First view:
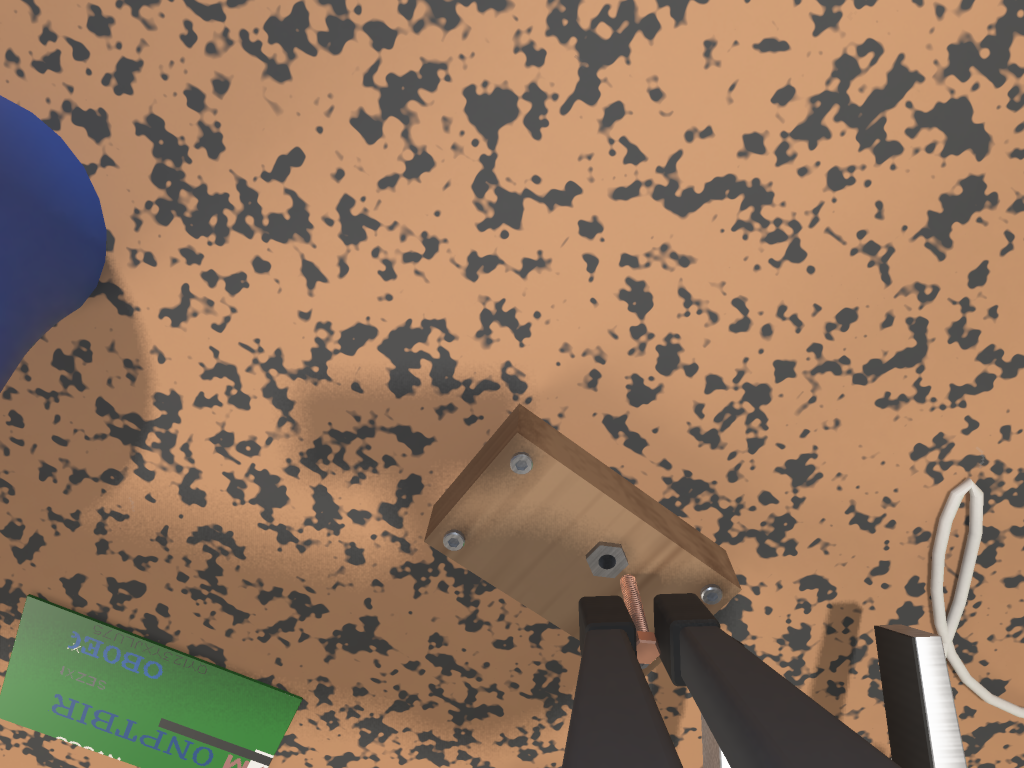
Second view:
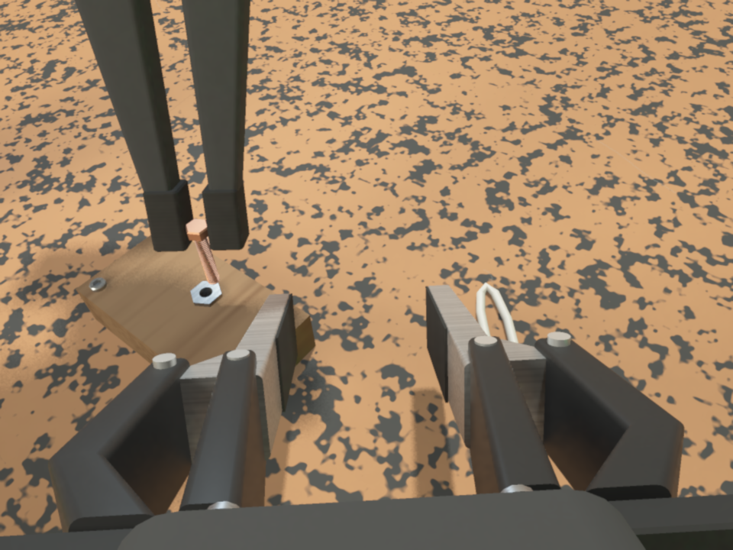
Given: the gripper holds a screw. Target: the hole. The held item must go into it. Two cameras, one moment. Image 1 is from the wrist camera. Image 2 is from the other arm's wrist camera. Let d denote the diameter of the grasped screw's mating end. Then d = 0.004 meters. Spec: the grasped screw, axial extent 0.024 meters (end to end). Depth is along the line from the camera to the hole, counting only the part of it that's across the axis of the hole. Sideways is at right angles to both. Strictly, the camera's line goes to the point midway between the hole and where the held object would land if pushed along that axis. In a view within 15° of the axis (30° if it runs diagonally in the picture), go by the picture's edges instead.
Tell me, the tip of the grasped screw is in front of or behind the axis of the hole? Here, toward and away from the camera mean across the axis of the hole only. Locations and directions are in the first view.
Behind
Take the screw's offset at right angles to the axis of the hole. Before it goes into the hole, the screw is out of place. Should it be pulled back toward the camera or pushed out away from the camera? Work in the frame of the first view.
Pulled back
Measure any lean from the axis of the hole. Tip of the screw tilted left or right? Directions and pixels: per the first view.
Left
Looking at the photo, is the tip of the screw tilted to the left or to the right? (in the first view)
To the left.
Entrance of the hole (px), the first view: [607, 561]
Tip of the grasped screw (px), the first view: [627, 580]
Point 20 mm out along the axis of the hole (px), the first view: [615, 616]
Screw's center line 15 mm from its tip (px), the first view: [638, 623]
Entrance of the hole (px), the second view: [205, 292]
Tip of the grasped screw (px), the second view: [213, 280]
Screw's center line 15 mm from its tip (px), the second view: [203, 247]
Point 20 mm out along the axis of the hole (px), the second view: [189, 249]
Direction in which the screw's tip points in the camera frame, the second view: [0.01, 0.66, 0.75]
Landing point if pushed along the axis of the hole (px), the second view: [218, 293]
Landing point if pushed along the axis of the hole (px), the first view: [624, 564]
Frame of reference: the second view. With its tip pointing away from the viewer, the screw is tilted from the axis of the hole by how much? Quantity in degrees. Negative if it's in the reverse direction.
1
